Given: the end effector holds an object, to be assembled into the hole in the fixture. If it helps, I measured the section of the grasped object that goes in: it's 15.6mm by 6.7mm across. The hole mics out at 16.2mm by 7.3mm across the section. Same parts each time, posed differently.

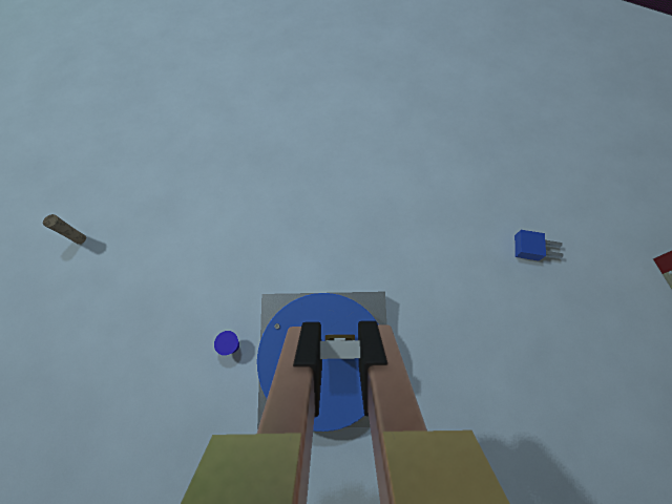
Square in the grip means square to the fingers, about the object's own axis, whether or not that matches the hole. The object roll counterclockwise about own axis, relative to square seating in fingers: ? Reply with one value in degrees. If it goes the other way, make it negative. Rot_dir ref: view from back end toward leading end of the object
0
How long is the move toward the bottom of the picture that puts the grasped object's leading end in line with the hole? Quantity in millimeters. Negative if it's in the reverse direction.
0.0
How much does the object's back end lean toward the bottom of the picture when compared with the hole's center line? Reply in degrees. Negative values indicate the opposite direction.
0
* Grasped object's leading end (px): x=340, y=347
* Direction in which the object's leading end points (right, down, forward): [0.01, 0.24, 0.97]

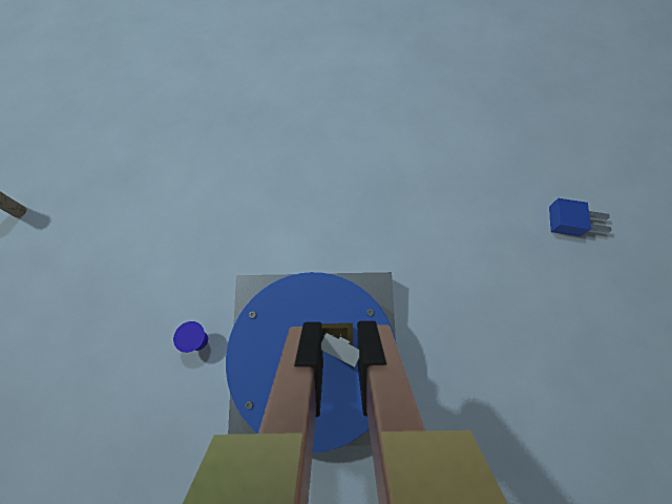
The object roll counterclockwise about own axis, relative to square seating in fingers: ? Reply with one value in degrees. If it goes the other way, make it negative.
-27
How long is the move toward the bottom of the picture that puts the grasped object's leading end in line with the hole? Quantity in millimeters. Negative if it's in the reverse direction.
-5.8
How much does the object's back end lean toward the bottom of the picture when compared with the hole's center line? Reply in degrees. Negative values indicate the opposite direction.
0
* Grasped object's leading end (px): x=340, y=347
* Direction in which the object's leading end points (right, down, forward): [0.01, 0.24, 0.97]

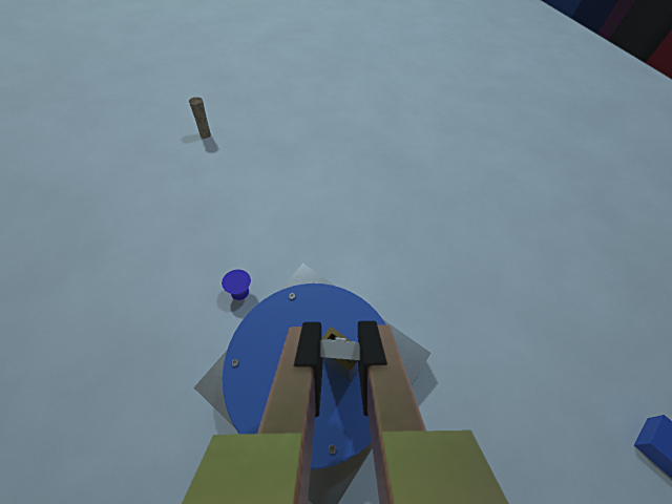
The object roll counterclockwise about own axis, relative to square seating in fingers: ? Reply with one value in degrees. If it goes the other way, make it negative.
-6
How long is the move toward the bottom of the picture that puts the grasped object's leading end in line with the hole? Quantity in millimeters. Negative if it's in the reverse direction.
0.1
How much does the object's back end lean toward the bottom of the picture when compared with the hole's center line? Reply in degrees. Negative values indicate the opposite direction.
14
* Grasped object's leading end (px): x=340, y=347
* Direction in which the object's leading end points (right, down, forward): [0.01, 0.24, 0.97]

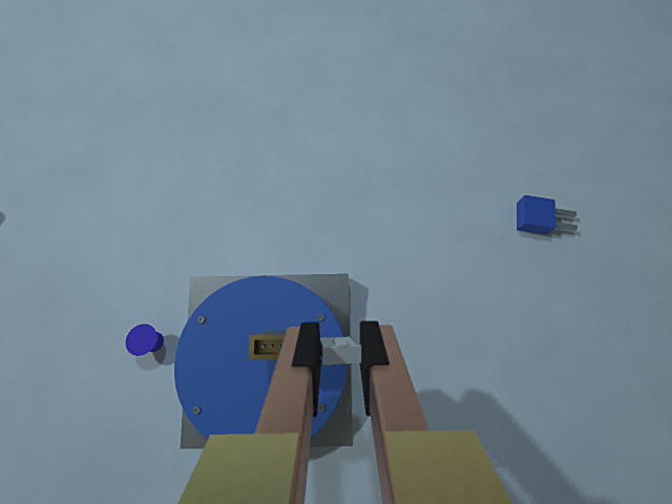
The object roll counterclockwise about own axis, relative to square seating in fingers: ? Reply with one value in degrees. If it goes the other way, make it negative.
-1
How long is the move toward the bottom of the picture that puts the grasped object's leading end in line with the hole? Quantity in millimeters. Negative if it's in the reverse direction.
1.6
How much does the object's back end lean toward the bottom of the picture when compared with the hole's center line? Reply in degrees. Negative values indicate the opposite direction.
7
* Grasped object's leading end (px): x=334, y=344
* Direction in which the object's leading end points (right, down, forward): [-0.16, 0.05, 0.99]

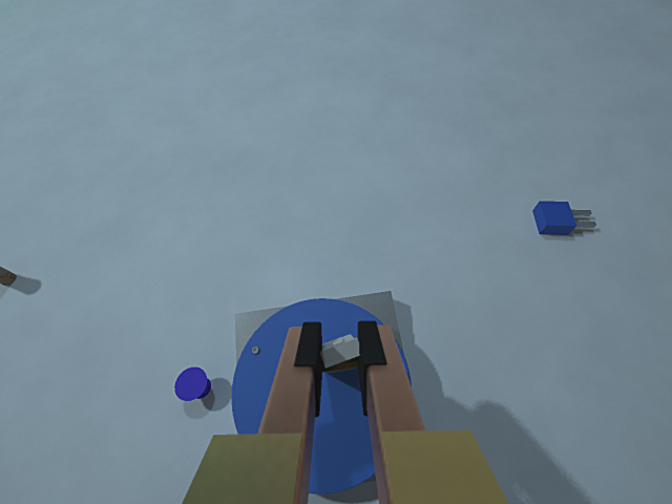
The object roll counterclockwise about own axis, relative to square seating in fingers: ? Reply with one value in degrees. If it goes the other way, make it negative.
18
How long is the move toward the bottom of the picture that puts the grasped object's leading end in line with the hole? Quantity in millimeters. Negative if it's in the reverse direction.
4.9
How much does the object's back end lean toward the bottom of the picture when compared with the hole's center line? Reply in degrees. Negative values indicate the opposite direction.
13
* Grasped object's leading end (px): x=338, y=345
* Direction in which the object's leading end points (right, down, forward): [-0.05, 0.13, 0.99]

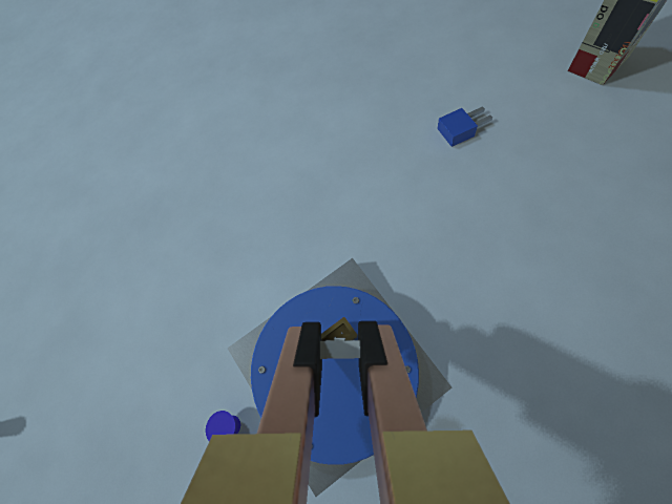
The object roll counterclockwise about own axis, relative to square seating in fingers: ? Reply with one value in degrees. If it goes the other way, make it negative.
0
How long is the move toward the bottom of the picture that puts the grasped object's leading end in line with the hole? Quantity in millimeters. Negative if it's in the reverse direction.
-5.0
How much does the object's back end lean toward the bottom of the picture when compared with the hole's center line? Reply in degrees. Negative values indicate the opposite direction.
2
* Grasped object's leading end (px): x=340, y=347
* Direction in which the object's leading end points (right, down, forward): [0.01, 0.24, 0.97]

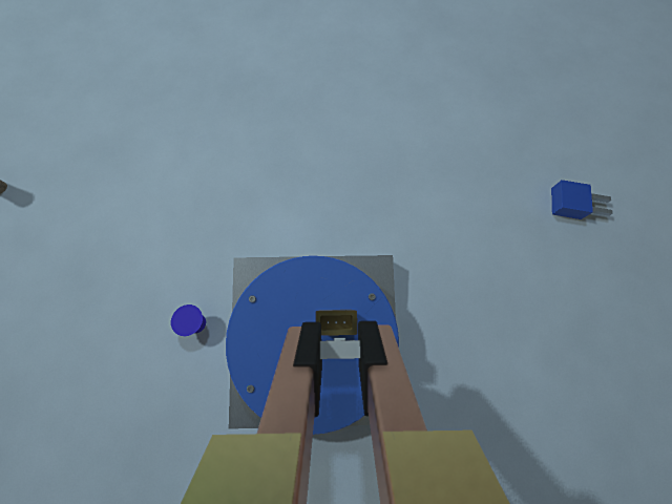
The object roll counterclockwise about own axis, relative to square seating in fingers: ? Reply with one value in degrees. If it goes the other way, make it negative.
0
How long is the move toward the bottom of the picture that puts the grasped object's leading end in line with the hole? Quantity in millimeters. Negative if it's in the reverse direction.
-12.1
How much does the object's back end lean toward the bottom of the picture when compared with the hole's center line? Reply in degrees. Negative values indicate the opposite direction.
-5
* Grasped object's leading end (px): x=340, y=347
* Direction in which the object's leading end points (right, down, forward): [0.01, 0.24, 0.97]

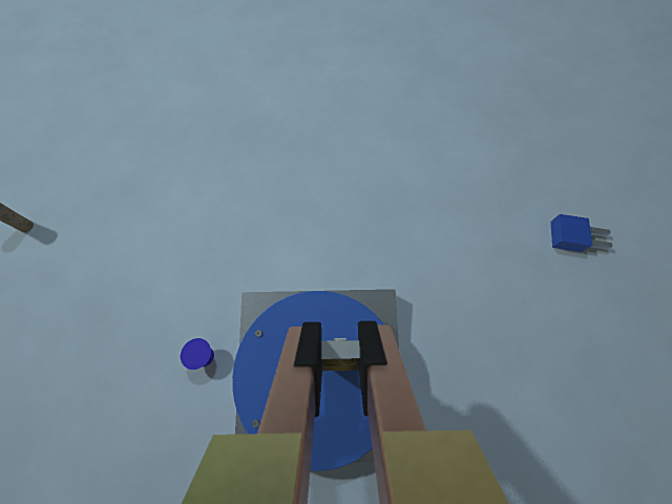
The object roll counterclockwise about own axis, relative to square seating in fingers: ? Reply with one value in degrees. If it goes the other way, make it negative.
0
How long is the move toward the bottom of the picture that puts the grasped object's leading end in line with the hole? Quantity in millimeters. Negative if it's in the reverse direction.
5.6
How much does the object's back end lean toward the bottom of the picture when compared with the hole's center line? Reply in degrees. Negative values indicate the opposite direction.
0
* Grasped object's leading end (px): x=337, y=347
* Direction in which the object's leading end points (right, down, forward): [-0.08, 0.24, 0.97]
